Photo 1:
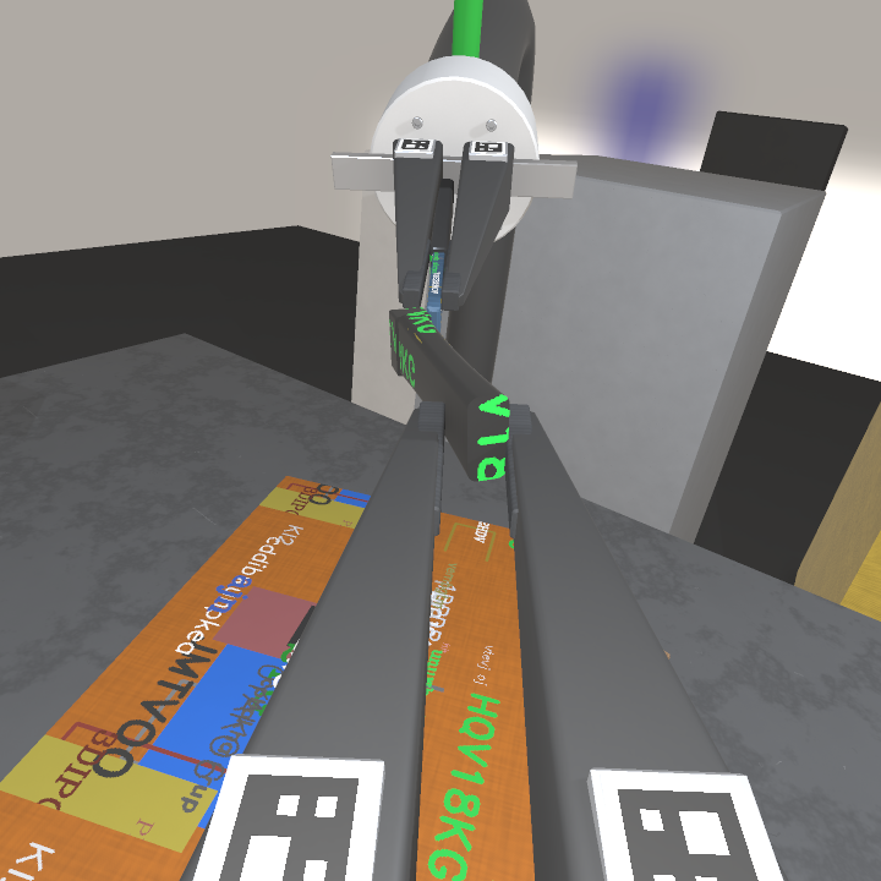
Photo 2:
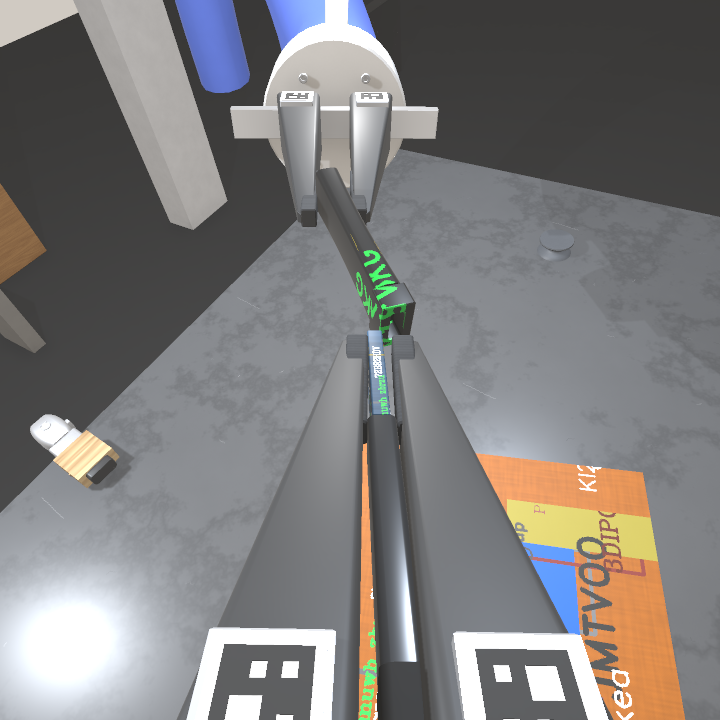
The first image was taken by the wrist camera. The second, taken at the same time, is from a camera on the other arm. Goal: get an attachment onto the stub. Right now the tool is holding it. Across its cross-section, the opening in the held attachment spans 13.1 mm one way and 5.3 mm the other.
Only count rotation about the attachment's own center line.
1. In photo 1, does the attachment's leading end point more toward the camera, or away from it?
away
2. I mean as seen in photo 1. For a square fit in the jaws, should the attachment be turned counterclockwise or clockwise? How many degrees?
2° clockwise
